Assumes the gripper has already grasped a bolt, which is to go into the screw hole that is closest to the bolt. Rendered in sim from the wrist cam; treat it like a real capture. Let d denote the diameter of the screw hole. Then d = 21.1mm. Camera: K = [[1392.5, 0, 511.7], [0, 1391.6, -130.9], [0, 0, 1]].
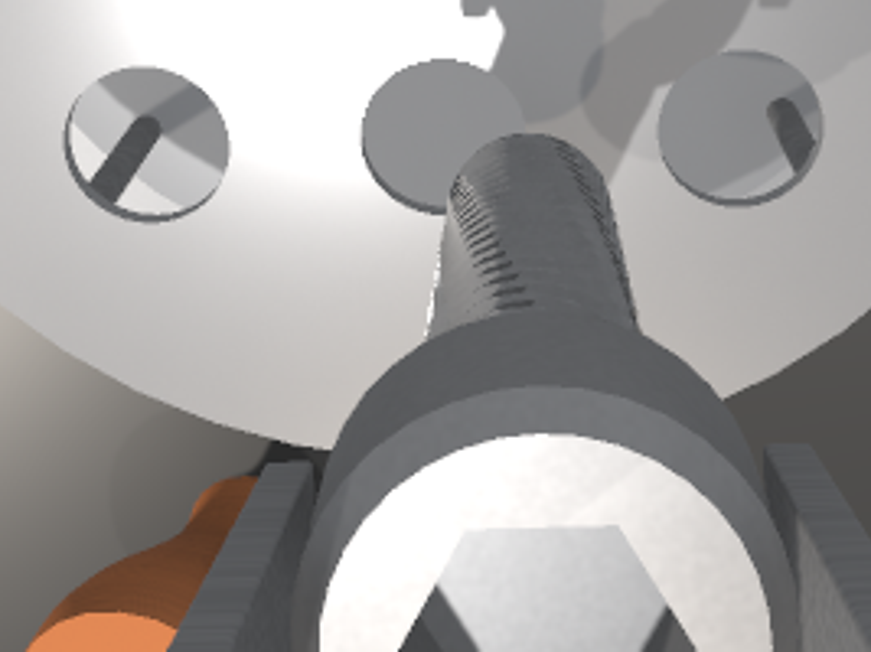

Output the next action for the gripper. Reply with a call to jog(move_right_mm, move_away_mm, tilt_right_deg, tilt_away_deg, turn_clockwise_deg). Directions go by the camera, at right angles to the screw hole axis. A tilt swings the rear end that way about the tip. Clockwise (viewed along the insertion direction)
jog(-10.9, -4.3, 0, 7, 0)

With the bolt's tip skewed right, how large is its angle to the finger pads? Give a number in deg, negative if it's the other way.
0

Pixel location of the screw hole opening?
(443, 137)

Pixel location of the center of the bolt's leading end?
(528, 210)

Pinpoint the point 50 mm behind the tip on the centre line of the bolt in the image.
(535, 397)

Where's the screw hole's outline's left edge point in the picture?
(360, 133)

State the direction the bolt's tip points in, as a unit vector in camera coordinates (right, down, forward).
[0.00, -0.07, 1.00]

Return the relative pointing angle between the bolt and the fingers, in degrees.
9°

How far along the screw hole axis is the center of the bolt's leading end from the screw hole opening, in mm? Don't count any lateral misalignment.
11.0 mm

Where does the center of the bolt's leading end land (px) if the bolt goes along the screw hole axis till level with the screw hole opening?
(527, 173)
